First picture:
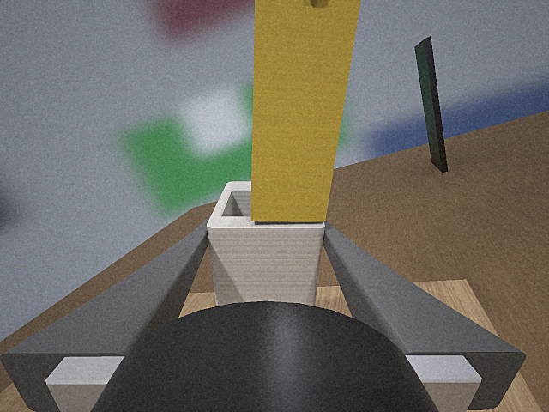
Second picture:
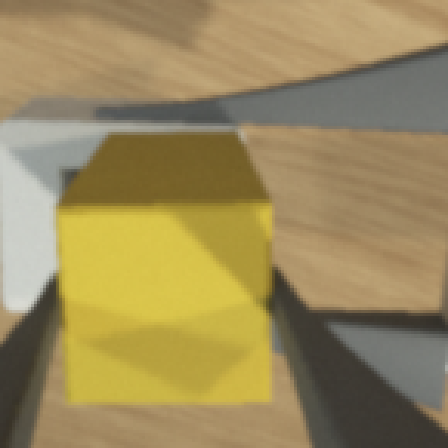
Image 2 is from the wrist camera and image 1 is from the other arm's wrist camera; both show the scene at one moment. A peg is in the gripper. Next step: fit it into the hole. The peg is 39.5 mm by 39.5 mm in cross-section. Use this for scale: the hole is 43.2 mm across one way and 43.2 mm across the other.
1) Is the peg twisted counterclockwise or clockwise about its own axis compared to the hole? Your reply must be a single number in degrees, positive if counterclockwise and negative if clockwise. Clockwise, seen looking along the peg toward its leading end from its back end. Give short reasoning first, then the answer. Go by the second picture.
Across its leading end, its midline runs from [115, 194] to [233, 192]
Matched to the hole, that would run from [115, 191] to [233, 195]
So it's rolled about 3° counterclockwise
Answer: +3
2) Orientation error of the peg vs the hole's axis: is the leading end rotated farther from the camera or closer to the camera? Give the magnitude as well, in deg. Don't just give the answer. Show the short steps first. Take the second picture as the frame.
Leading end at [174, 193]
50 mm back along its center line: [171, 231]
If it were straight, that would be at [175, 239]
The difference has a component of 7.4 px closer to the camera
At about 3.72 px/mm, that's 7.4 / 3.72 = 2.0 mm
Its back end leans asin(2.0 / 50) = 2° that way, so its leading end points farther from the camera
Answer: 2° farther
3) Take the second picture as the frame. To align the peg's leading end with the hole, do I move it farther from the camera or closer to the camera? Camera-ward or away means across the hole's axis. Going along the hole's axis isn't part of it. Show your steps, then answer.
The second picture: leading end at [174, 193], hole at [130, 236]
The first picture: leading end at [283, 208], hole at [259, 201]
Let g be the gap along the axis, d the offset away from the second picture's camera, and s the offset to the right in the second picture
s ≈ 12.8 mm
In the second picture it looks -15.7 mm out along the axis: 0.29 g + 0.95 d - 0.08 s = -15.7
In the first picture it looks -4.3 mm out along the axis: 0.92 g + 0.03 d - 0.39 s = -4.3
Solving: g = 1.3 mm, d = -15.8 mm
Answer: Farther
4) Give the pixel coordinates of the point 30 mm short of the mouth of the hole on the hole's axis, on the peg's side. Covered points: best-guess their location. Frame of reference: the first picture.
[258, 155]
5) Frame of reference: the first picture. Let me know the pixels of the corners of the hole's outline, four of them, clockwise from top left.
[231, 189], [289, 190], [295, 215], [220, 215]
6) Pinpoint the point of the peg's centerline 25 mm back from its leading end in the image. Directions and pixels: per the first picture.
[286, 167]
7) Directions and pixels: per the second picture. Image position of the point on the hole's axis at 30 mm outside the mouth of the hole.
[125, 266]
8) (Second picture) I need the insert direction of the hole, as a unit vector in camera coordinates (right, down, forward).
[0.02, -0.33, 0.94]
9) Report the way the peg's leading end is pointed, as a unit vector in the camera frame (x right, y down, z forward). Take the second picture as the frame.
[0.04, -0.29, 0.96]
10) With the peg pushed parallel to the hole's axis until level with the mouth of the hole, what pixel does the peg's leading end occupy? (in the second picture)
[174, 192]
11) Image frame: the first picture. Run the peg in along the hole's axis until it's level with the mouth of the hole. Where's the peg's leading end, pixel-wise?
[283, 210]
